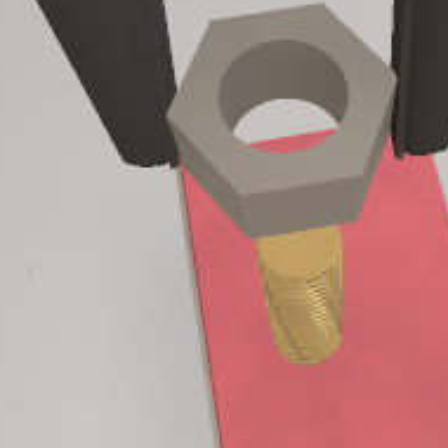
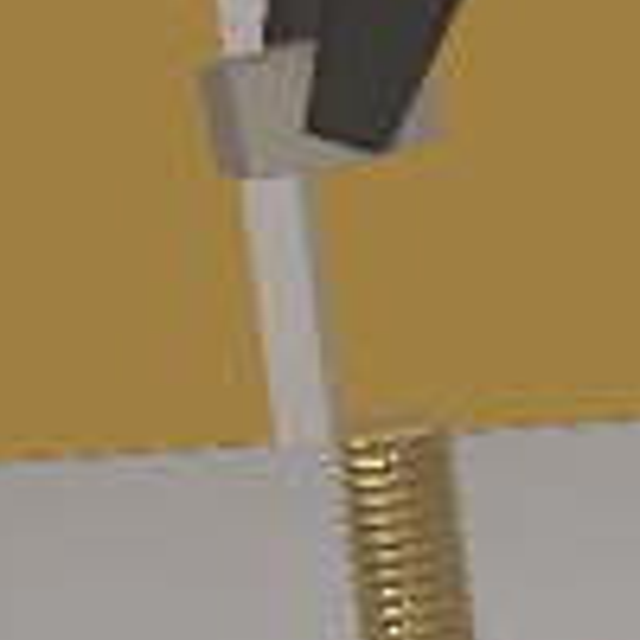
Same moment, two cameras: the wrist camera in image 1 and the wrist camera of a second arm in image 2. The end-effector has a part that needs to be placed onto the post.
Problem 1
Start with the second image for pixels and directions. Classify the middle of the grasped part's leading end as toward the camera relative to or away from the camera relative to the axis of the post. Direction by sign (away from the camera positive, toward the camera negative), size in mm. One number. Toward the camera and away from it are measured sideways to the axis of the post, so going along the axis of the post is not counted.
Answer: 0
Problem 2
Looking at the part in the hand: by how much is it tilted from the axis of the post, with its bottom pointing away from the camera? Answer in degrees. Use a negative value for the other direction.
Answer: +2
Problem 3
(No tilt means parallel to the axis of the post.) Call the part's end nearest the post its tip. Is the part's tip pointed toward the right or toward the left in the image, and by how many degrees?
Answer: Toward the right, 4°
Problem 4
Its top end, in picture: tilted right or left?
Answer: left
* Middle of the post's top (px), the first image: [298, 240]
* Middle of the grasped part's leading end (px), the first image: [286, 149]
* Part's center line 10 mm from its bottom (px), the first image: [284, 110]
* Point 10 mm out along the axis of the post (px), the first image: [295, 212]
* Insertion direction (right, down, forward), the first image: [0.04, 0.39, 0.92]
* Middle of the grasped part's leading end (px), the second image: [330, 156]
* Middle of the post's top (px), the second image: [391, 422]
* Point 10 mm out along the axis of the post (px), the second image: [382, 345]
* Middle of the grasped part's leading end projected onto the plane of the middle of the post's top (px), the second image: [363, 425]
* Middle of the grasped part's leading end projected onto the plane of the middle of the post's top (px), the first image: [297, 258]
